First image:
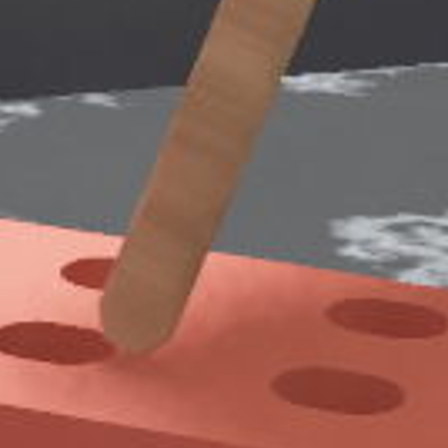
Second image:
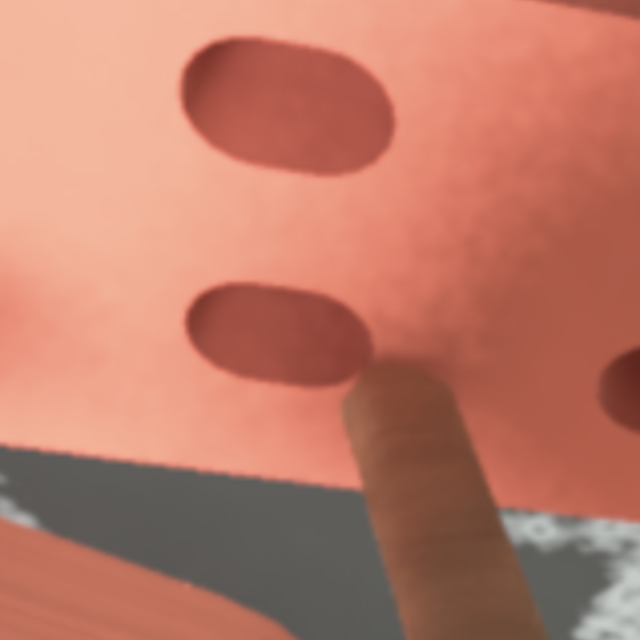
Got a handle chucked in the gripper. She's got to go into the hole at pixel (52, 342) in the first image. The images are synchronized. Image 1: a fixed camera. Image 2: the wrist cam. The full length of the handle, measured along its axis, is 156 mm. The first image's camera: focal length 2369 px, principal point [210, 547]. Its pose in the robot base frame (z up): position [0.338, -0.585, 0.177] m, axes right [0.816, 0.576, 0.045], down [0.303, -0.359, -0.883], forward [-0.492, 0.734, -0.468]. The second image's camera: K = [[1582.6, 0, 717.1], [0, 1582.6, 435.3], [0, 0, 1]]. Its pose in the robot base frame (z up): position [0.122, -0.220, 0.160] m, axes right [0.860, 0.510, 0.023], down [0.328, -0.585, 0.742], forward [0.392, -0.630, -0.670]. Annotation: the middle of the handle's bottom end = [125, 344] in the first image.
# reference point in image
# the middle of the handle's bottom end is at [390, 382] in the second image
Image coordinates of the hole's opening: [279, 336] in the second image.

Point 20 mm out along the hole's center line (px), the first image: [55, 211]
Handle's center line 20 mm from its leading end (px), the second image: [433, 507]
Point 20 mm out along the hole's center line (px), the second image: [244, 486]
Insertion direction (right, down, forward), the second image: [-0.02, -0.74, 0.67]
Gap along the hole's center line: 2.4 mm
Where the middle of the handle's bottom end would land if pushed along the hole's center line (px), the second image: [392, 366]
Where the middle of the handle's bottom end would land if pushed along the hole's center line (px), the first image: [124, 360]

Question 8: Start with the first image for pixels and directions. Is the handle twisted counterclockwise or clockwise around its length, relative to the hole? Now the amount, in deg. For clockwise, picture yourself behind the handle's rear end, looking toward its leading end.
2 degrees clockwise

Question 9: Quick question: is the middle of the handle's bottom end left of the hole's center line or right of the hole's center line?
Right

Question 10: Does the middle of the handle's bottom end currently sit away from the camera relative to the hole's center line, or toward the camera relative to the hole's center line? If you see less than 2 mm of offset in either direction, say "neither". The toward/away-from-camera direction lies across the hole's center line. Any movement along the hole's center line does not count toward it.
Toward

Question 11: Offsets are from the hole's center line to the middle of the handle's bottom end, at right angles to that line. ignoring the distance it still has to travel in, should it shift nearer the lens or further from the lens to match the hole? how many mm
further from the lens, 5.7 mm

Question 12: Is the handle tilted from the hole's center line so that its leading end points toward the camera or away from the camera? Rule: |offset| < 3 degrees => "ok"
Toward

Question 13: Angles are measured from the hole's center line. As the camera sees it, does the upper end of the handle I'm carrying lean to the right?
Yes

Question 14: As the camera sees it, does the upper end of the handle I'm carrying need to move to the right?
No

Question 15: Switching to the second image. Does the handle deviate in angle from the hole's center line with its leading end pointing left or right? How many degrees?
16 degrees left

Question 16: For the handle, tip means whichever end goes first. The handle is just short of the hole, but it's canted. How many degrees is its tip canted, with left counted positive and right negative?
+16°
